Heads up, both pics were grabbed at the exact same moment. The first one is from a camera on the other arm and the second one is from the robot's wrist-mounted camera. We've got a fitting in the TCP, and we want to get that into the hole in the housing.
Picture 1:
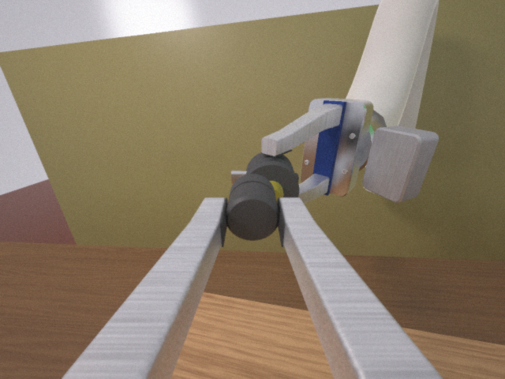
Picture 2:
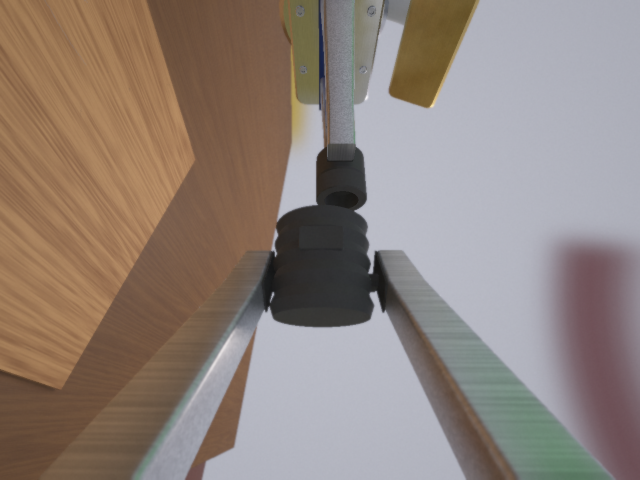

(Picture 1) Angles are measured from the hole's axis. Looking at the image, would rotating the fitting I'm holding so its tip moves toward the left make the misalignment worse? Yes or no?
Yes

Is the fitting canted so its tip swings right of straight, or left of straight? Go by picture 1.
Left

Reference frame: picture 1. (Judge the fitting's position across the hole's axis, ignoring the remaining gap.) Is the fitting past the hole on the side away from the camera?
Yes

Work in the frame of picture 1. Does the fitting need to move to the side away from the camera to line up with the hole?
No

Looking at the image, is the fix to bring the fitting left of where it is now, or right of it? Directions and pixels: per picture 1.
The fix is to bring it left.
